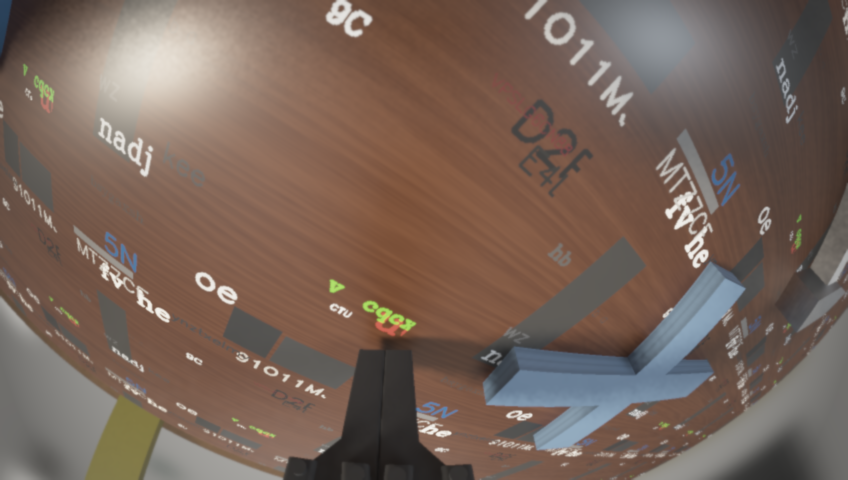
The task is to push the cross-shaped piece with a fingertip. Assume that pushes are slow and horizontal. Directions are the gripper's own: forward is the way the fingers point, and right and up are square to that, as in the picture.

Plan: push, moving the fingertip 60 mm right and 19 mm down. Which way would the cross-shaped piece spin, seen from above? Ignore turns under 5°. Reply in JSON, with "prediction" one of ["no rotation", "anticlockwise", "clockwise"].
{"prediction": "no rotation"}
